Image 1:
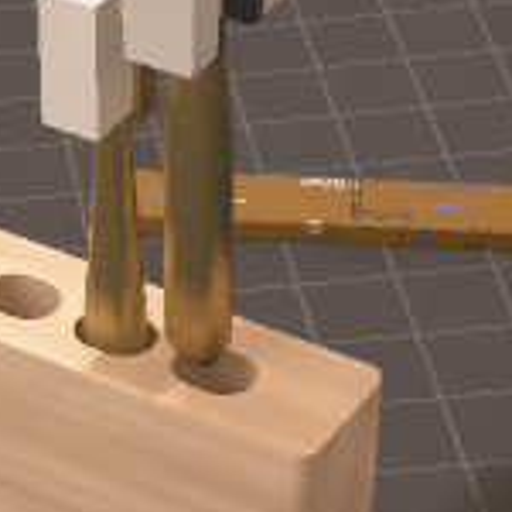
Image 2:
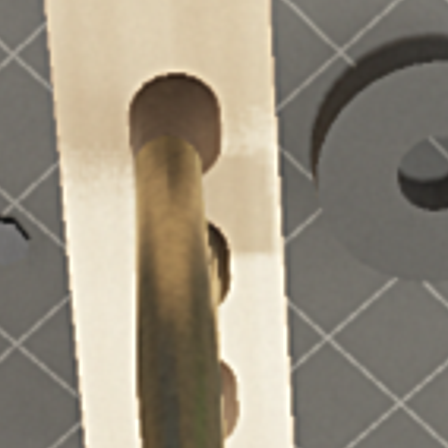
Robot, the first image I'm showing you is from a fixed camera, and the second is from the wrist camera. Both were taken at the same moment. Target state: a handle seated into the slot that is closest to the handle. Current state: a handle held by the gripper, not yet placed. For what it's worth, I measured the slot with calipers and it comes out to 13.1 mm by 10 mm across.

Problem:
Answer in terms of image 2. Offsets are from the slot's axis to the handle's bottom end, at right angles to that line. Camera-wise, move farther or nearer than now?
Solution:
Nearer
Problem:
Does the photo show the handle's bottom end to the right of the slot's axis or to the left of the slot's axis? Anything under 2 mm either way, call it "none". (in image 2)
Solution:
none
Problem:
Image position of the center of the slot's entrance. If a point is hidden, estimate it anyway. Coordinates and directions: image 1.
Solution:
[214, 369]
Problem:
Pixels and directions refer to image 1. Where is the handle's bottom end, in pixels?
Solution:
[198, 356]
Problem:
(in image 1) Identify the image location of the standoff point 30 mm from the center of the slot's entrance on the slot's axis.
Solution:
[218, 200]
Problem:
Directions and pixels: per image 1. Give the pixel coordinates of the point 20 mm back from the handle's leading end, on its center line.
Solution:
[198, 245]
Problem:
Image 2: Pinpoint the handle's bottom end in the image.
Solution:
[167, 160]
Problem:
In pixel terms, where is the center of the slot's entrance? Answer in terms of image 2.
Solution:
[175, 128]
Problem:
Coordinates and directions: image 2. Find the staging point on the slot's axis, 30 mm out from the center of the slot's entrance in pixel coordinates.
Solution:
[187, 307]
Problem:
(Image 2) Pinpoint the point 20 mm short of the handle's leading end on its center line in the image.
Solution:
[173, 276]
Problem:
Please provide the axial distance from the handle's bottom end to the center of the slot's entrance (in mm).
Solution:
0.2
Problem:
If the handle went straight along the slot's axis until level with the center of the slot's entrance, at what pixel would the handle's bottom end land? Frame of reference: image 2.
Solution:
[167, 158]
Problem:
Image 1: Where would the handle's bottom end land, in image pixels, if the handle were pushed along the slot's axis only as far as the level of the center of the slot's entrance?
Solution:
[197, 357]
